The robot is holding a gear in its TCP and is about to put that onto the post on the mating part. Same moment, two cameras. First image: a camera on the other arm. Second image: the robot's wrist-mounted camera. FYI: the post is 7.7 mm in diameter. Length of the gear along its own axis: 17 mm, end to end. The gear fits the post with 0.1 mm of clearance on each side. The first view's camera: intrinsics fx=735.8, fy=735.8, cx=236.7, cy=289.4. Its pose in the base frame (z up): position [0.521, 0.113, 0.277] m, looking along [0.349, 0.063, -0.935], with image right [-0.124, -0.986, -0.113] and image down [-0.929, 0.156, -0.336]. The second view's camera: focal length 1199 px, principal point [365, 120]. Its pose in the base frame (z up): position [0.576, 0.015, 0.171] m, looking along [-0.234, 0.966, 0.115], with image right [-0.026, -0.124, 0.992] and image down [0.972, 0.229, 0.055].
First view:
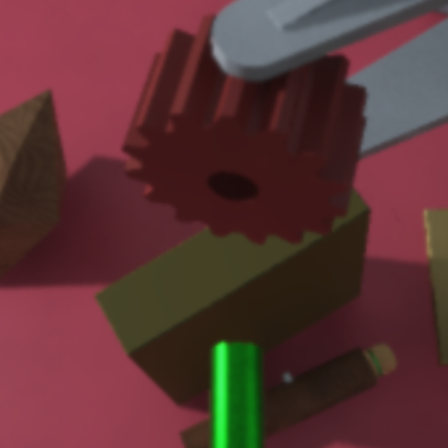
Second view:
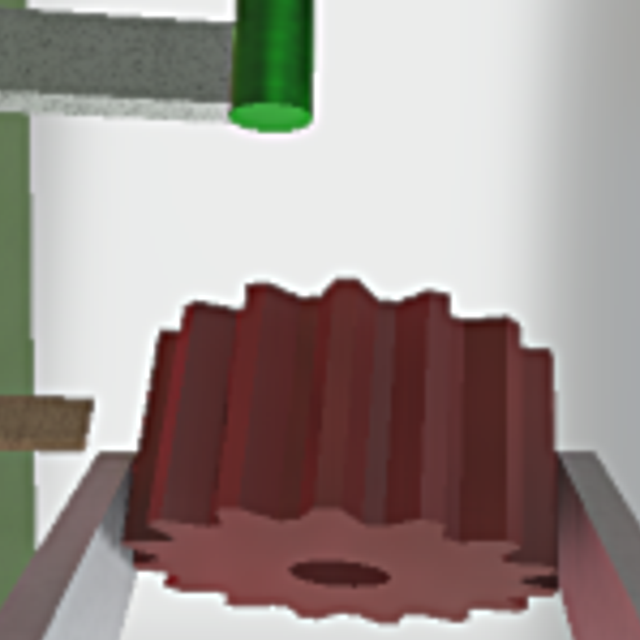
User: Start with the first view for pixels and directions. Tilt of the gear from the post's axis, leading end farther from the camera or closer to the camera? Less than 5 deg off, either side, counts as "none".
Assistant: none

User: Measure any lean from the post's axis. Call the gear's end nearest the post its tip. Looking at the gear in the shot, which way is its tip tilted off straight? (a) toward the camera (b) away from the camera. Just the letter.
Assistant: a

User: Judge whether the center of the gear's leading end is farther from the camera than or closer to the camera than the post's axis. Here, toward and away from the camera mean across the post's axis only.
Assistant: closer

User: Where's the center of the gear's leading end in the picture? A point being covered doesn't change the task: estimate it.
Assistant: [233, 187]

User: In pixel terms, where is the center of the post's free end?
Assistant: [237, 350]

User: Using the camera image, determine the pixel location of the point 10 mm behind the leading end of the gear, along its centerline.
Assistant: [249, 131]

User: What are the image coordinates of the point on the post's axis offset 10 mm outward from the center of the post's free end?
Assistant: [237, 285]

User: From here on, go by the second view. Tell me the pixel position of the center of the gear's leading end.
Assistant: [355, 368]

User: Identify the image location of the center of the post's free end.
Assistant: [271, 118]

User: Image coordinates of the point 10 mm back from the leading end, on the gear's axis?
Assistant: [346, 486]

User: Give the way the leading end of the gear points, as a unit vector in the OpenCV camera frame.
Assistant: [0.07, -0.82, 0.56]

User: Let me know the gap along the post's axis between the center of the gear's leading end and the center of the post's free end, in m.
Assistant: 0.0222

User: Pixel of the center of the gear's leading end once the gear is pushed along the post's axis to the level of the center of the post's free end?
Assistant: [358, 122]

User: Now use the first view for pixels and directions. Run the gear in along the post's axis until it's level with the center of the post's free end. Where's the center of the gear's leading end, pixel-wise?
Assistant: [233, 335]
